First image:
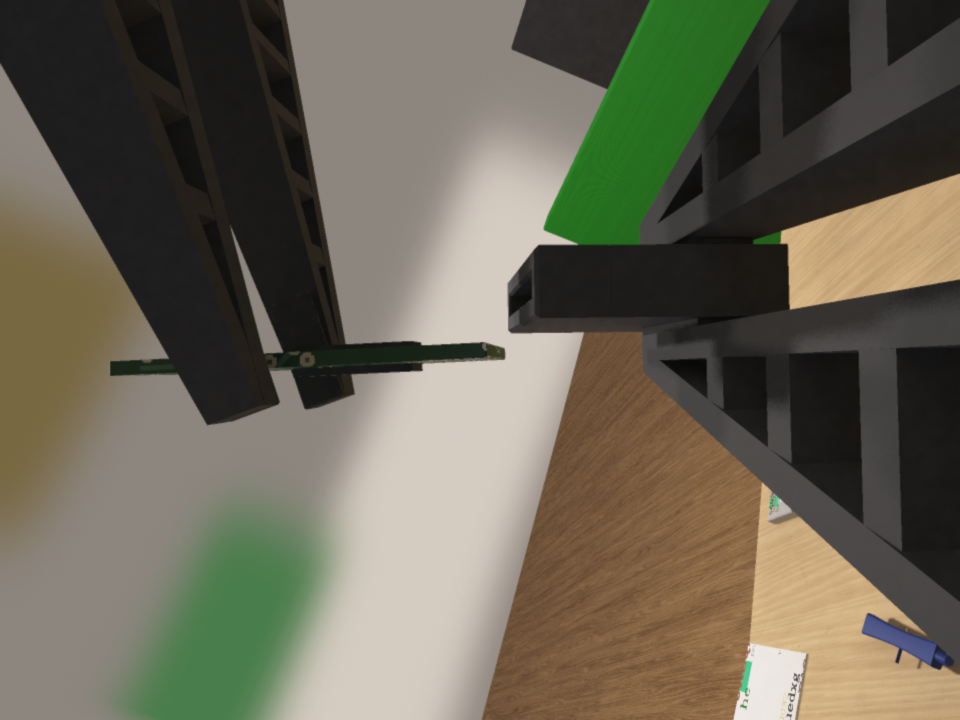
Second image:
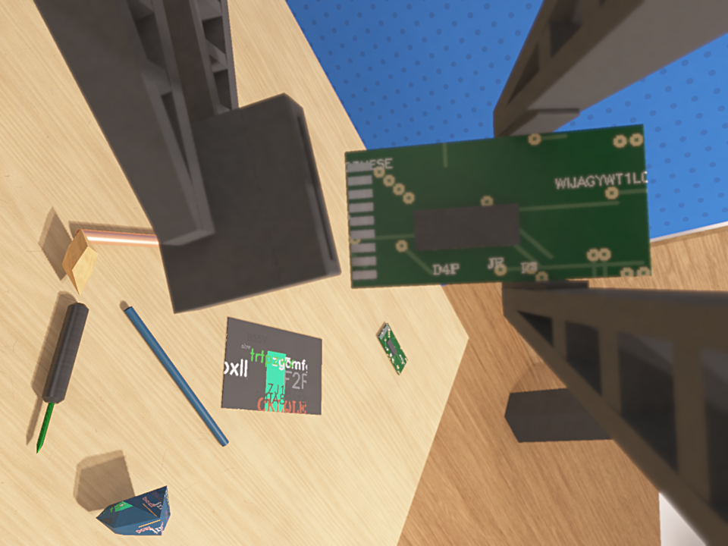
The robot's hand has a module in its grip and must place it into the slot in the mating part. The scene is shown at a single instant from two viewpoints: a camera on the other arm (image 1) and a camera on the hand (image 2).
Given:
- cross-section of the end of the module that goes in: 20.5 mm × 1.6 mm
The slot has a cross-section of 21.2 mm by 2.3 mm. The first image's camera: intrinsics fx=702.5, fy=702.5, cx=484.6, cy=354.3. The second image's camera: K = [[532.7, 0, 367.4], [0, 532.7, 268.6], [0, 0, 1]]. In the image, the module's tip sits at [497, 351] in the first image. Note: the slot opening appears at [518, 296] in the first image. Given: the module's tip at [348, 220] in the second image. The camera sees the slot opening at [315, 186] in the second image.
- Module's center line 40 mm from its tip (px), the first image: [174, 367]
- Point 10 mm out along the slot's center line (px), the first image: [427, 297]
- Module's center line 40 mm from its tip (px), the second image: [634, 201]
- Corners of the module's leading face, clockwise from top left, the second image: [343, 151], [346, 153], [352, 288], [350, 289]
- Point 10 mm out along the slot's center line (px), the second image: [383, 166]
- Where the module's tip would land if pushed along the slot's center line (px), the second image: [335, 224]
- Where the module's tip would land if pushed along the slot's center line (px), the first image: [514, 351]

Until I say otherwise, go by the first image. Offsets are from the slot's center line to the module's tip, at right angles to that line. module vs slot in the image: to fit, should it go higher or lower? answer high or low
high

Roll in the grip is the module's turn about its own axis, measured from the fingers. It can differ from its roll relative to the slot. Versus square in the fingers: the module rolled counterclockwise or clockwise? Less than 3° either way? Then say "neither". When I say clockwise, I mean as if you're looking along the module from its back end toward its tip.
neither

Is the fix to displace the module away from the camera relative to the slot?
No

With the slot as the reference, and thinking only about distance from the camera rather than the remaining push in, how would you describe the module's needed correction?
Closer to the camera

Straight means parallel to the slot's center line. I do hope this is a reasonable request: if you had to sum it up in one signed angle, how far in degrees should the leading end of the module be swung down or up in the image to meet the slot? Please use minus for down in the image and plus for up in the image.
-2°

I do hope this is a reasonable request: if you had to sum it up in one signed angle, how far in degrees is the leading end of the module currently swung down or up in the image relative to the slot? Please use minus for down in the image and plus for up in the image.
+2°

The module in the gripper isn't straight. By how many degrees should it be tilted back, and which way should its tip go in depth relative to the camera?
11°, tip away from the camera

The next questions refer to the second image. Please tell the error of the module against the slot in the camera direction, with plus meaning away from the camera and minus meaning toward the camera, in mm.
+4.9 mm
